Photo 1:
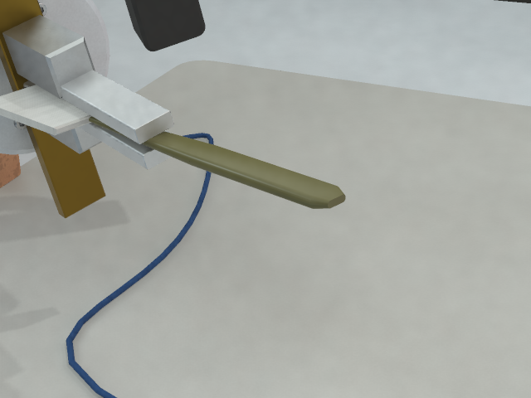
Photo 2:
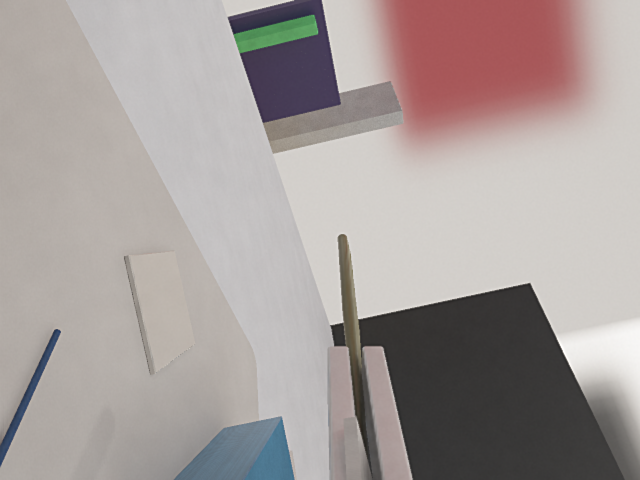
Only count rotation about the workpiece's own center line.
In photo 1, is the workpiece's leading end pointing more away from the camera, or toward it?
toward
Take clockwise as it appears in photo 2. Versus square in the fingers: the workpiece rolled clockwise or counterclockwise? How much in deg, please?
counterclockwise, 12.6°
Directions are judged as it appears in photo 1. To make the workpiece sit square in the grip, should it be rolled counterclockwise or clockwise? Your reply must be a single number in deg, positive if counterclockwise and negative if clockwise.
12.6
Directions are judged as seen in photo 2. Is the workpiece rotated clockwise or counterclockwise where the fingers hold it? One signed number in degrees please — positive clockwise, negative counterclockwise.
-12.6
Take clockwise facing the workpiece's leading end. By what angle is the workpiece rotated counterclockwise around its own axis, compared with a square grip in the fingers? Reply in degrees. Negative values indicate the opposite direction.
-12.6
